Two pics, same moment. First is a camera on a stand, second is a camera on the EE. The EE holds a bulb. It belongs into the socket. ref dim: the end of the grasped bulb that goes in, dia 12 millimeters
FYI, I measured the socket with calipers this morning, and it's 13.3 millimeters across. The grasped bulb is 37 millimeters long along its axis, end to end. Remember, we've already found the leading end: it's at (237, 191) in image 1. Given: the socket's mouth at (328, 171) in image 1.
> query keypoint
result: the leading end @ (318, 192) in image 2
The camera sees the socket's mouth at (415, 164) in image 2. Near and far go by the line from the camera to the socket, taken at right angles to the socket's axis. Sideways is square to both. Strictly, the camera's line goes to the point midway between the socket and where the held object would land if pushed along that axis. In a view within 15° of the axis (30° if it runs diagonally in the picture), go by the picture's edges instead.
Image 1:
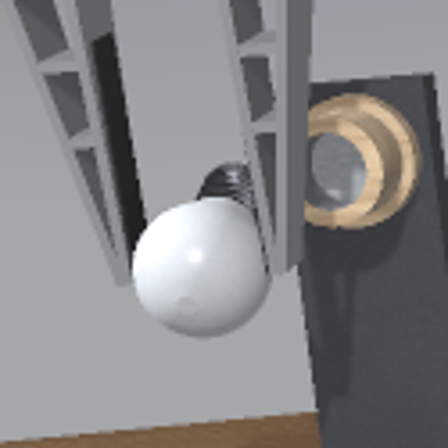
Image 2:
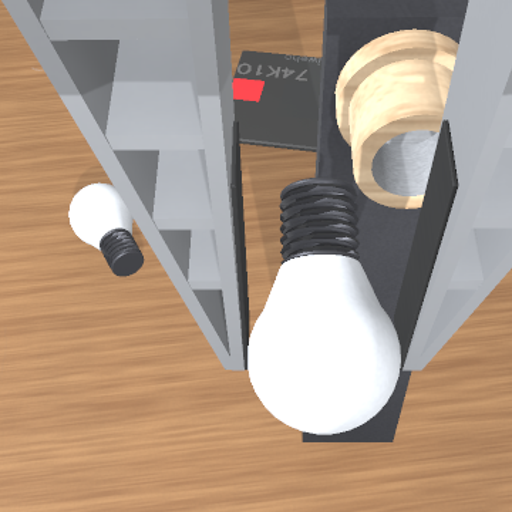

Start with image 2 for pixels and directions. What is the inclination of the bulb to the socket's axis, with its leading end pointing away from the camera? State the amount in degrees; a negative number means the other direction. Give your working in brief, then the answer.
If it were straight, the bulb would be seen about 44° from end-on
It's seen about 67° from end-on
Its rear end leans 67 - 44 = 23° farther from the camera, so its leading end points closer to the camera
Final answer: -23

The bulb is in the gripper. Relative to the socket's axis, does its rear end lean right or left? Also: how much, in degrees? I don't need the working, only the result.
left, 3°

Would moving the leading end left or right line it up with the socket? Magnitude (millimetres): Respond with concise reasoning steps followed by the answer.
Leading end at (318, 192), socket at (415, 164)
Gap along the axis ≈ 4.1 mm
Pushed straight in, it lands at (317, 173)
Its miss has a component of 98.5 px left
Scale that way ≈ 6.57 px/mm
Offset = 98.5 / 6.57 = 15.0 mm
Final answer: right, 15.0 mm
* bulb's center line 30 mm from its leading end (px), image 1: (196, 284)
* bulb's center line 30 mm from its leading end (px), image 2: (324, 387)
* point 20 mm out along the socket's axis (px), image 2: (430, 264)
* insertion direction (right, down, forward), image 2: [0.01, -0.82, 0.57]
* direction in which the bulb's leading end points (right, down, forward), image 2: [-0.01, -0.98, 0.22]
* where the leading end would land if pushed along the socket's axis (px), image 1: (245, 188)
